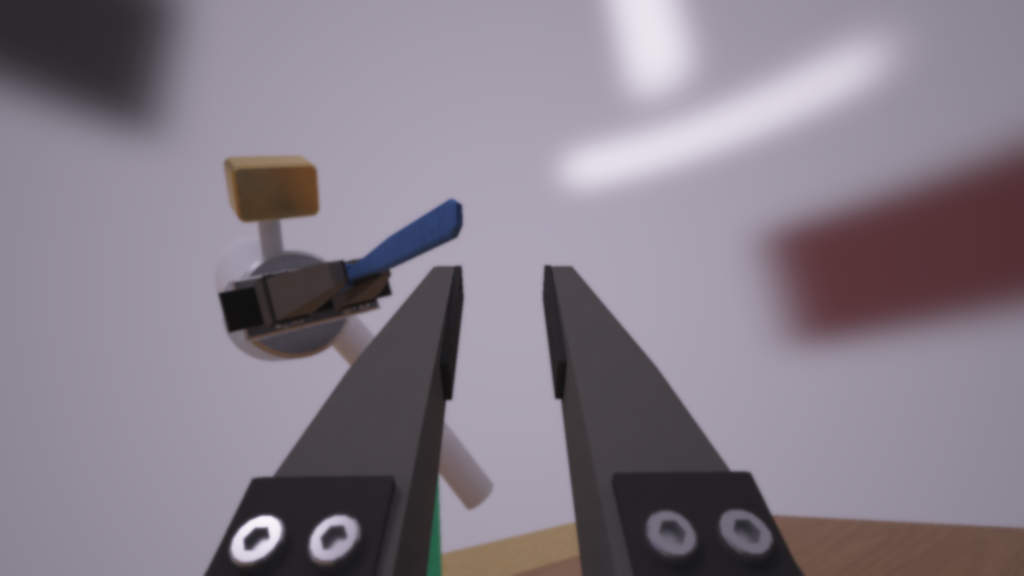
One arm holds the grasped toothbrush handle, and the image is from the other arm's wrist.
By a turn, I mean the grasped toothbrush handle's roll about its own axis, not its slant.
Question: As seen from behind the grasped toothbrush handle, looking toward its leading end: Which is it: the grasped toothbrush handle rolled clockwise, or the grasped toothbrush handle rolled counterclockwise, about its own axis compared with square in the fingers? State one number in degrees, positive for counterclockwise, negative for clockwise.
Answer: 14.8

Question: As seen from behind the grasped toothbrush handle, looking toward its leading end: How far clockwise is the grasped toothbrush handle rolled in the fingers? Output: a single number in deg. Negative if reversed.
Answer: -14.8
